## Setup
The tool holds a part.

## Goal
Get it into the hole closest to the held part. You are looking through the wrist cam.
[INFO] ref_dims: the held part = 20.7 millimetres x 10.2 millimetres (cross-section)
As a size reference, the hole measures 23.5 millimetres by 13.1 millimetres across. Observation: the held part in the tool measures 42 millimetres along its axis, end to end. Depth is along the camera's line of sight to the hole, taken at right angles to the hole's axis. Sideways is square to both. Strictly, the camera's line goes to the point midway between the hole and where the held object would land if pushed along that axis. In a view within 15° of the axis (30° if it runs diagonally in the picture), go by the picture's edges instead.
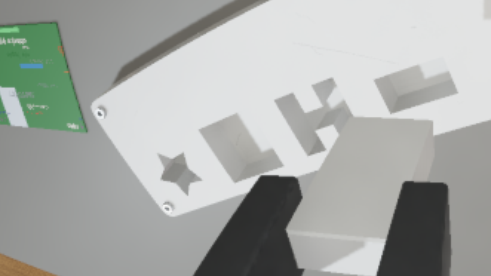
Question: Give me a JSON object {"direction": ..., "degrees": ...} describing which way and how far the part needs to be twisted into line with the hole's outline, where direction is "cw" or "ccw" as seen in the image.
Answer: {"direction": "ccw", "degrees": 20}
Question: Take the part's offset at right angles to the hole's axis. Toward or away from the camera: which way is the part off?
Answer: Toward the camera
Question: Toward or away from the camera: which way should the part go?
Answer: Away from the camera
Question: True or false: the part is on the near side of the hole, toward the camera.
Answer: True
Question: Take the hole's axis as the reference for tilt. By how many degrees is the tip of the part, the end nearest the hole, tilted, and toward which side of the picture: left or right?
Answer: 2° to the right
